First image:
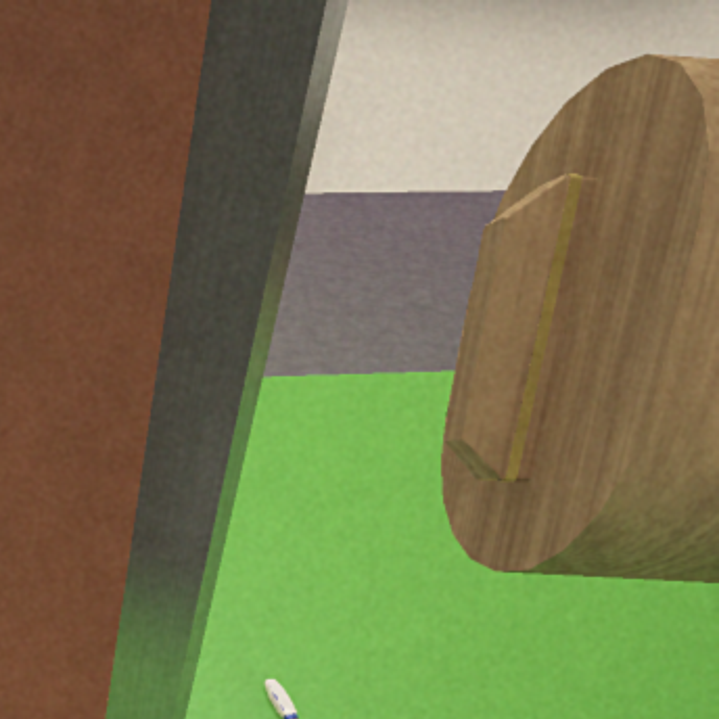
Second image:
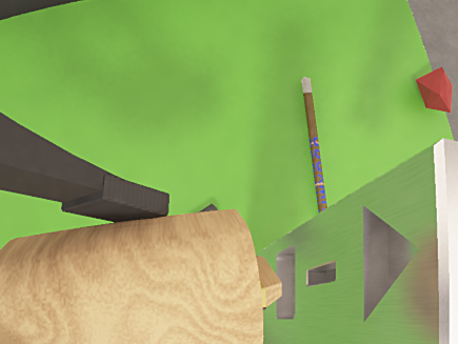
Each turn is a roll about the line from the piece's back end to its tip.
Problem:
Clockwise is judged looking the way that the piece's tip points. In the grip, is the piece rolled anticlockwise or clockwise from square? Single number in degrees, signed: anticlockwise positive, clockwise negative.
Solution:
-26
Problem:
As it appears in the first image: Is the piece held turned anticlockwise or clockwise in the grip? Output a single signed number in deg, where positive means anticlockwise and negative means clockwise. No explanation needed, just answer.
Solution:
26
